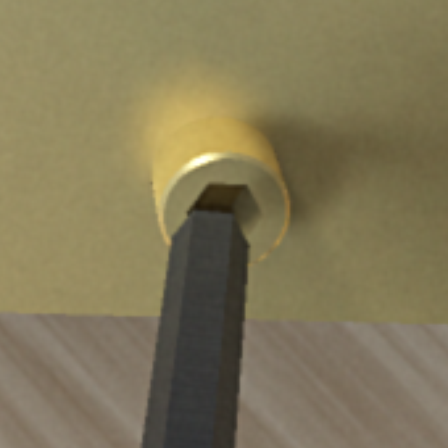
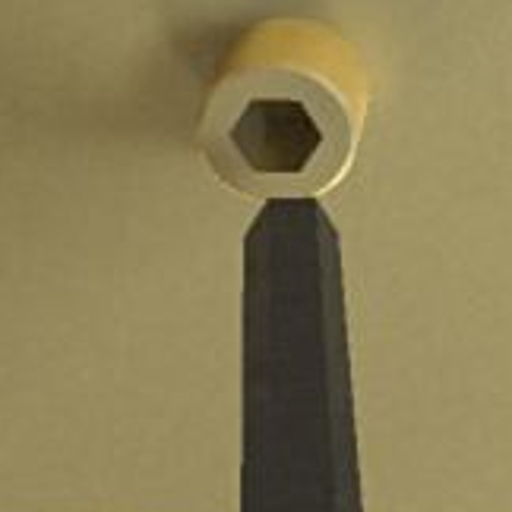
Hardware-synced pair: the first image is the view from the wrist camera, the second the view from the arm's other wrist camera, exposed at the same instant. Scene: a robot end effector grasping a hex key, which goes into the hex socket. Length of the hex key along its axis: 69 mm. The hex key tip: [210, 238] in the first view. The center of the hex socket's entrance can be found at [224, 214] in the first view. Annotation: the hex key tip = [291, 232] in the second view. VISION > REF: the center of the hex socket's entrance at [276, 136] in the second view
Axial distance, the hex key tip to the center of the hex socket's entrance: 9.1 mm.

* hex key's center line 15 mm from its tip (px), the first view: [198, 349]
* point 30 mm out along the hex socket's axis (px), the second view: [198, 379]
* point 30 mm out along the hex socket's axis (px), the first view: [272, 411]
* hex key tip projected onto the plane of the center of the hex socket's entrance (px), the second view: [309, 167]
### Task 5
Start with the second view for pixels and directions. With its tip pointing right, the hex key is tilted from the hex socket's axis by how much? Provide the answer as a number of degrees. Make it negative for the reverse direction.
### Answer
-7
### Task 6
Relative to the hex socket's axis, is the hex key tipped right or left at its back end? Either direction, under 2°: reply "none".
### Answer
right
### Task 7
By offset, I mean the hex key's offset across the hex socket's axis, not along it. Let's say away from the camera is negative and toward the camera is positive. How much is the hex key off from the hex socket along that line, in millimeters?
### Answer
-2 mm
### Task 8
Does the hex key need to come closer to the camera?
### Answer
Yes.
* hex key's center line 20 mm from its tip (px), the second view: [296, 380]
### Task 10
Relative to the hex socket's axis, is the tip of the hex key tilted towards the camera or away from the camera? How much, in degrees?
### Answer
7° away
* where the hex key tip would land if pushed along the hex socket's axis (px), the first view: [199, 188]
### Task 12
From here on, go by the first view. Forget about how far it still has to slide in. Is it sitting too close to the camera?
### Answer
Yes
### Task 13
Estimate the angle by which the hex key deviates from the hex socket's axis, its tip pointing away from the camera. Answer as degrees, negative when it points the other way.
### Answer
-2
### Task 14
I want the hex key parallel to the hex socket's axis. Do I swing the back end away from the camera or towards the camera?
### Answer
towards
